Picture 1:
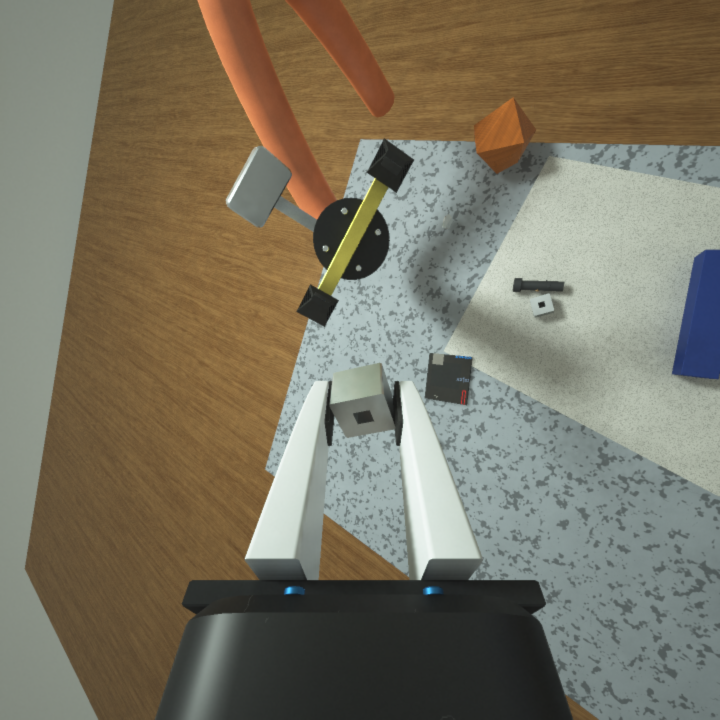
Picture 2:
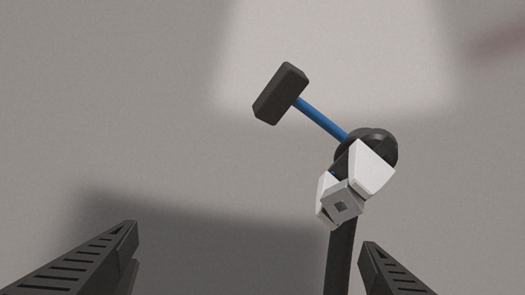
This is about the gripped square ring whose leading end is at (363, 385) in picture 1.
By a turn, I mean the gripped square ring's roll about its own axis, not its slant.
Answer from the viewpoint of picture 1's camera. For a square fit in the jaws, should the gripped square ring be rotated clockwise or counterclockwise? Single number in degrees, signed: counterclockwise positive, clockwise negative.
-16

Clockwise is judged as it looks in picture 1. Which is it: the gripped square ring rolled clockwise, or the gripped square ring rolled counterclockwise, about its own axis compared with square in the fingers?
Counterclockwise

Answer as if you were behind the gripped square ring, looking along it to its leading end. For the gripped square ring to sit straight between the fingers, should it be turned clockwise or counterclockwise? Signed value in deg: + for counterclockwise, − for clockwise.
-16

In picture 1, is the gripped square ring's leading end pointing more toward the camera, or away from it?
Away
